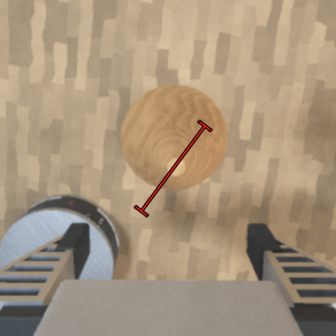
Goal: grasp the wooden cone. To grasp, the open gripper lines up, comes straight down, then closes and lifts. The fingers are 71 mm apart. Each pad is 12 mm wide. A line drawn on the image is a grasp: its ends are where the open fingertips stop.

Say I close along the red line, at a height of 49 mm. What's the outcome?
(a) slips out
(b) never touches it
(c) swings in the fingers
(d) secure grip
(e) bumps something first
d
